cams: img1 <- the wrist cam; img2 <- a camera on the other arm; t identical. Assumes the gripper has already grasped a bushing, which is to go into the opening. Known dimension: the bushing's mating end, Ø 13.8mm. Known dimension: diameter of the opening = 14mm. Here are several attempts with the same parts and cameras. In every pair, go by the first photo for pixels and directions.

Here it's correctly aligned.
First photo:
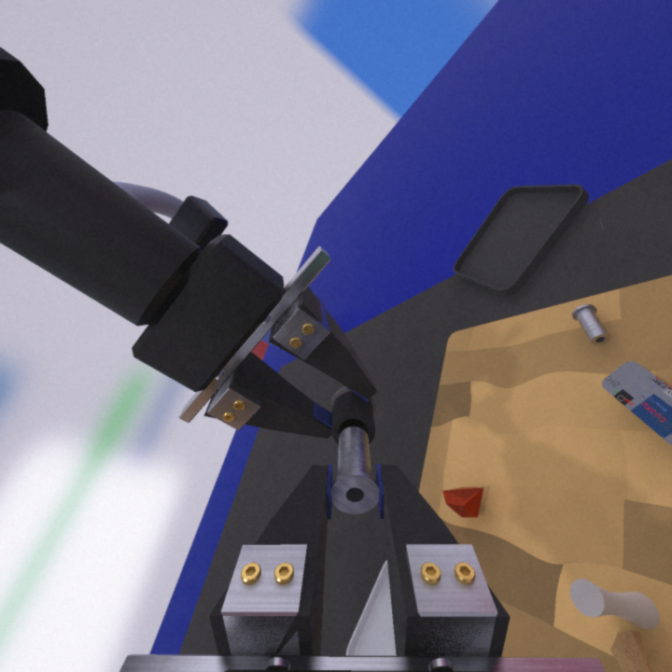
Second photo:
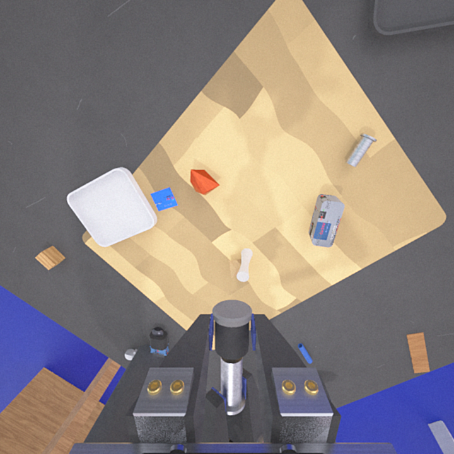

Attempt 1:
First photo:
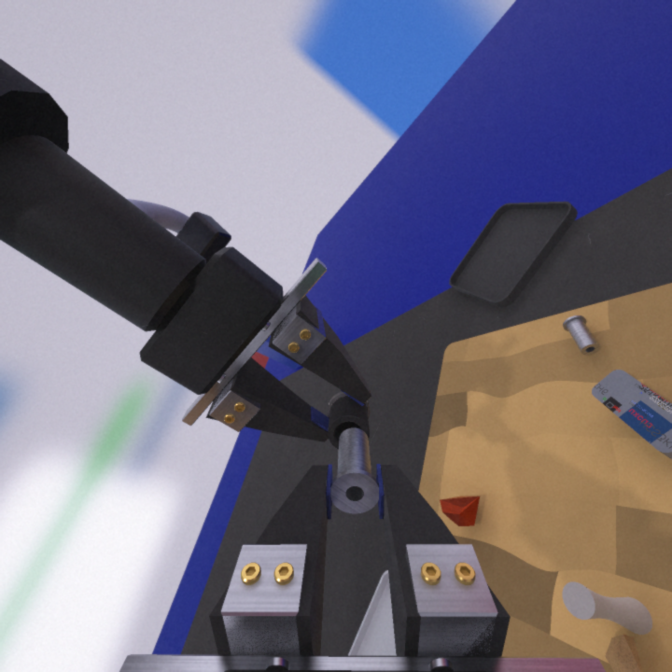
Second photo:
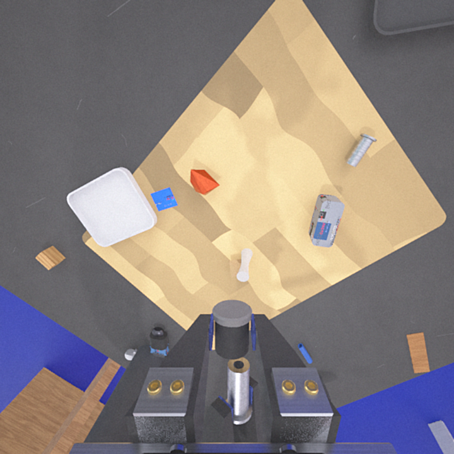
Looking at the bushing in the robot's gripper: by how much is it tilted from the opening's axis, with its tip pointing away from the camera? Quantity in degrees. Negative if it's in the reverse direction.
0
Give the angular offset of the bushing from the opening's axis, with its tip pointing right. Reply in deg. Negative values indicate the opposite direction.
0
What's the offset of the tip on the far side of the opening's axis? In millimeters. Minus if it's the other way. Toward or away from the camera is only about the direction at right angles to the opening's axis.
-4
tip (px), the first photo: (353, 440)
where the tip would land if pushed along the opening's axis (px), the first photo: (353, 427)

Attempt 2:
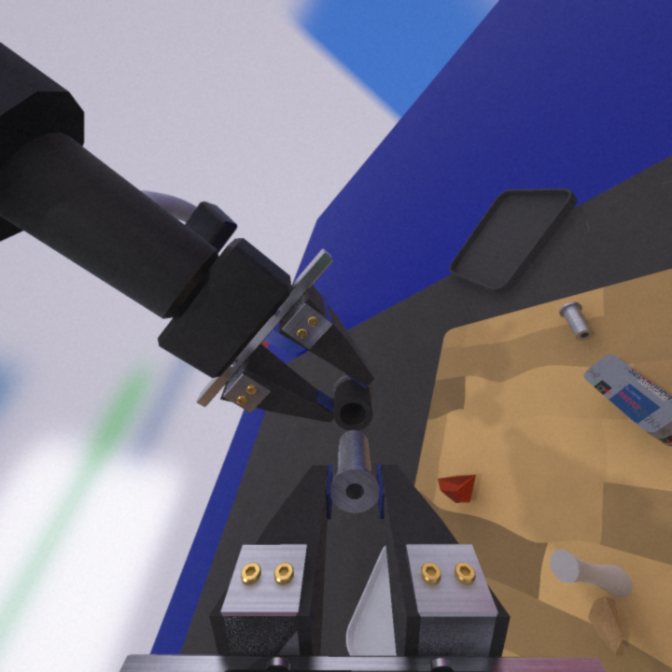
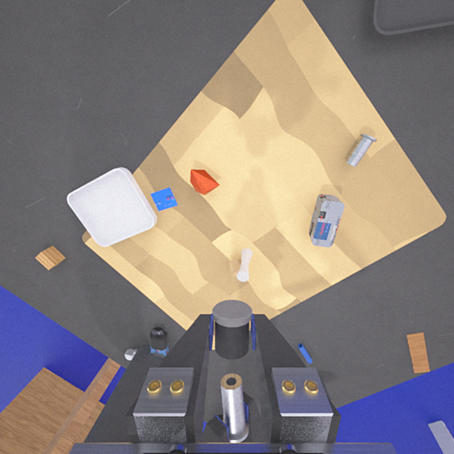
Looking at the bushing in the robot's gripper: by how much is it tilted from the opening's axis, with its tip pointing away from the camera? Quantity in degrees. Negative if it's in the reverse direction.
+7
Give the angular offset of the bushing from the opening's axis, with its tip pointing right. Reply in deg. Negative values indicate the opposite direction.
0
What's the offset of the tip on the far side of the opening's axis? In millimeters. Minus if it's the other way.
0
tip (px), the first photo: (353, 443)
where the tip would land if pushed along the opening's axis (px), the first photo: (353, 414)

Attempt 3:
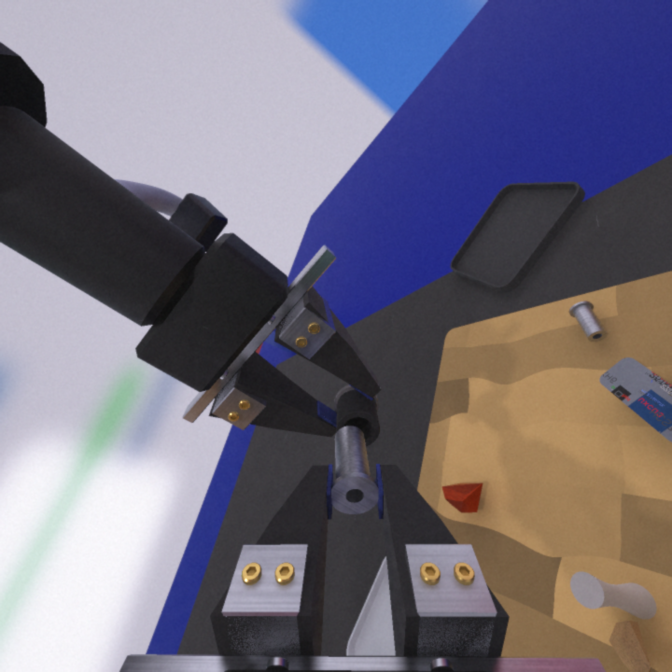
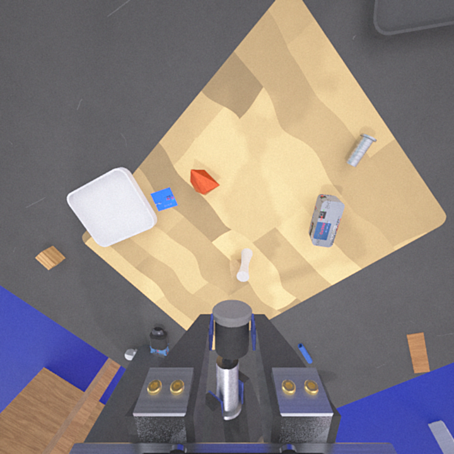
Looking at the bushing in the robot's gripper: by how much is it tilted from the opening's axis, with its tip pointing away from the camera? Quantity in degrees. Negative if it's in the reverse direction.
-1
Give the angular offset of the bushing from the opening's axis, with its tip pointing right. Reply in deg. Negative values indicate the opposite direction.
-2
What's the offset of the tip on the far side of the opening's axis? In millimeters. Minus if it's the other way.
-1
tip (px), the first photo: (349, 438)
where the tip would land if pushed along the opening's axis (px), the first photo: (349, 429)

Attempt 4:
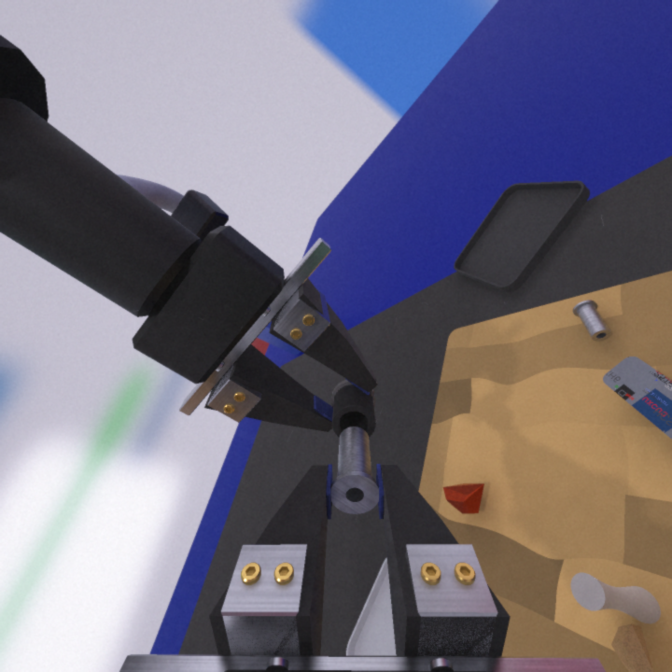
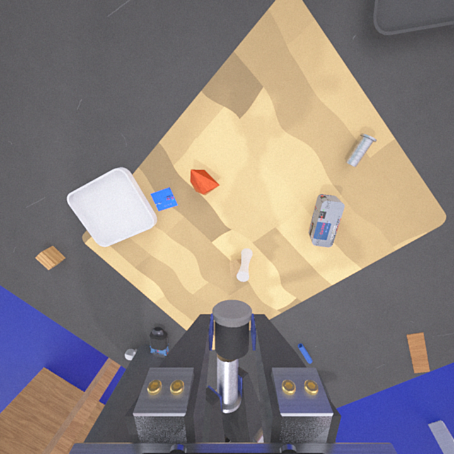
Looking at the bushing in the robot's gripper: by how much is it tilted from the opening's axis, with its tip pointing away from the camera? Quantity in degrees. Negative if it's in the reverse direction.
0
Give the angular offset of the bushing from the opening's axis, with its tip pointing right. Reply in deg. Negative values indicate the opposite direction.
0
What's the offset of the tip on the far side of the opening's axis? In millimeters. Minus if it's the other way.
+3
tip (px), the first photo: (354, 439)
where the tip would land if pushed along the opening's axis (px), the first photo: (353, 430)
